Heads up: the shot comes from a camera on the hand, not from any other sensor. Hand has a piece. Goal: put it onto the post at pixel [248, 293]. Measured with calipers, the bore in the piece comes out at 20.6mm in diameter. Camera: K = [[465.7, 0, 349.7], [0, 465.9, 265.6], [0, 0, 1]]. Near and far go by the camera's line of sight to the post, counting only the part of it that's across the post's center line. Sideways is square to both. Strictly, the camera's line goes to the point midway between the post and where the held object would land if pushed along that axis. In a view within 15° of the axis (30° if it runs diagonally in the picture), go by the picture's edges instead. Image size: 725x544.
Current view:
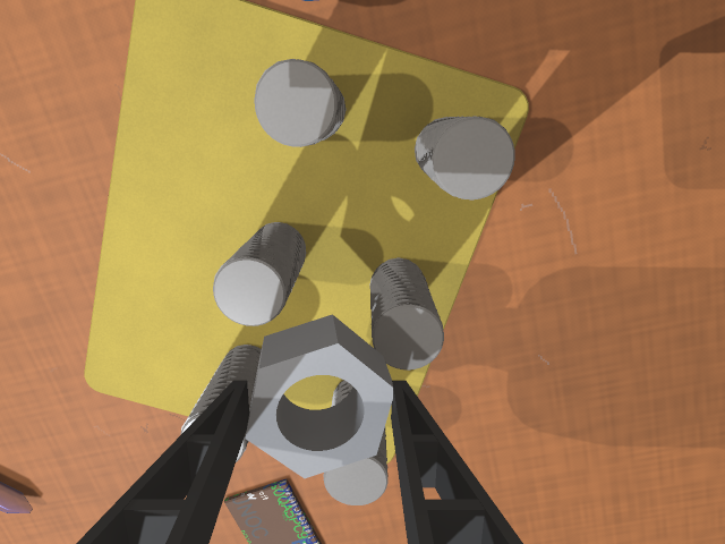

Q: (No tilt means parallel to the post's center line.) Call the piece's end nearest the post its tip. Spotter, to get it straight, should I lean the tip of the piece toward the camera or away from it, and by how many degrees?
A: Toward the camera, 3°
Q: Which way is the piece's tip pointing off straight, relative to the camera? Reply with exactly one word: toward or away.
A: away
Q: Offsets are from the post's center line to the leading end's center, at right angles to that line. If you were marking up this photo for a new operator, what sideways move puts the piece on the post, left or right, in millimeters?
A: Left, 25 mm
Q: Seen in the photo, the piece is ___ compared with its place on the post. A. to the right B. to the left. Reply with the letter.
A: A
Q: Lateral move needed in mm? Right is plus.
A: -25 mm
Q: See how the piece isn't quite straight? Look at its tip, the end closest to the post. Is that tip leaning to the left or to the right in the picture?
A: Left
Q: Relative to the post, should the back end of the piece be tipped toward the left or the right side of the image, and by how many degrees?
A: Toward the left side, 8 degrees
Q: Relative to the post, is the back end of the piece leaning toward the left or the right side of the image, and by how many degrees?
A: Toward the right side, 8 degrees
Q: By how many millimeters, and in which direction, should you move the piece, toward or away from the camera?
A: 14 mm toward the camera
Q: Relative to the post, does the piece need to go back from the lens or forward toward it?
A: Forward toward the lens, 14 mm.
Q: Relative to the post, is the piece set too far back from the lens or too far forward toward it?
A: Too far back from the lens, 14 mm.
